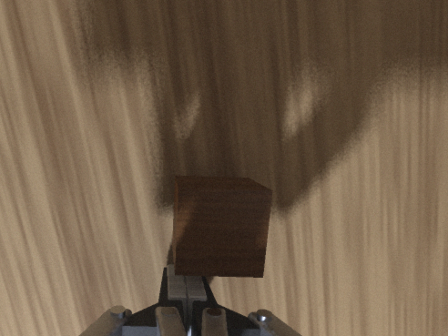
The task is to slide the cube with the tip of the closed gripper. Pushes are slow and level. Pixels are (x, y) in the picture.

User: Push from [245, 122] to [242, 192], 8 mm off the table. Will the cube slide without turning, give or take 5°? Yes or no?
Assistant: No
